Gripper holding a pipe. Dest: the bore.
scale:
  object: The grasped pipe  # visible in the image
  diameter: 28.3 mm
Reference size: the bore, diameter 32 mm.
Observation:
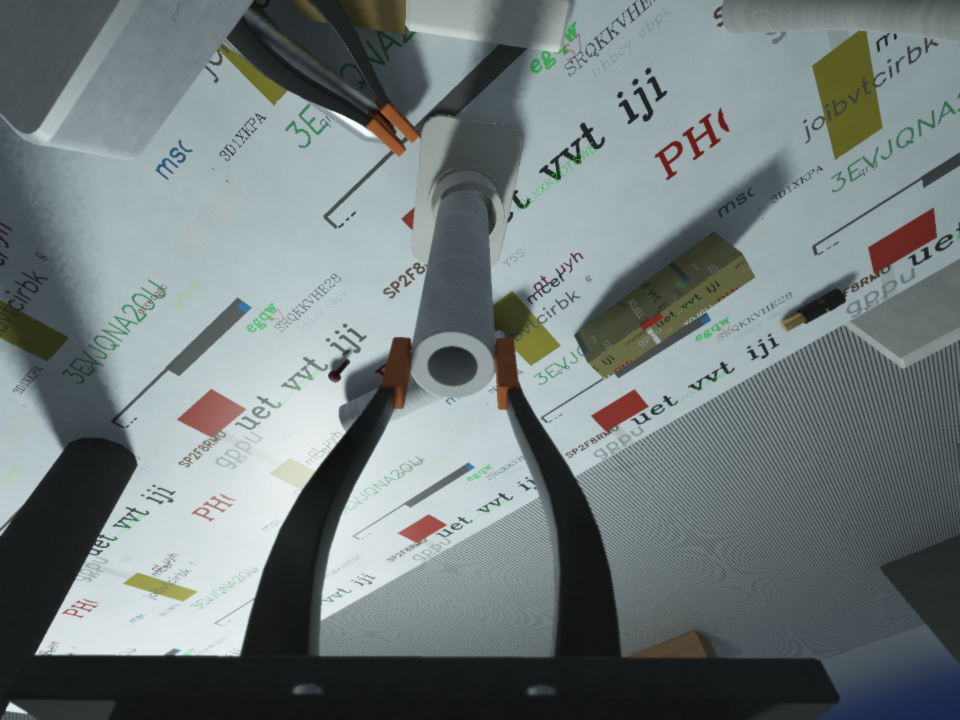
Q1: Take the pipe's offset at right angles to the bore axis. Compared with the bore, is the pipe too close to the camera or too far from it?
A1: Too close
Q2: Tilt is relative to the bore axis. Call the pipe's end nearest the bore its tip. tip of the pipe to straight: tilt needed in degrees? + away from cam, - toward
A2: -3°
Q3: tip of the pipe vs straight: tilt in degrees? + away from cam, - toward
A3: +3°
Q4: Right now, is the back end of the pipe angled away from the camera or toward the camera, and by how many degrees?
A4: Toward the camera, 3 degrees
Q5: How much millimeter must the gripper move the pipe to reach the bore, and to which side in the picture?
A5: 3.1 mm to the right
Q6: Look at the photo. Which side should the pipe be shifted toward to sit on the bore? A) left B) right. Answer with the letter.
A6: B
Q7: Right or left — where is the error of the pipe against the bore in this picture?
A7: Left
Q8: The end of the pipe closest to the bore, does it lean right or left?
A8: It leans right.
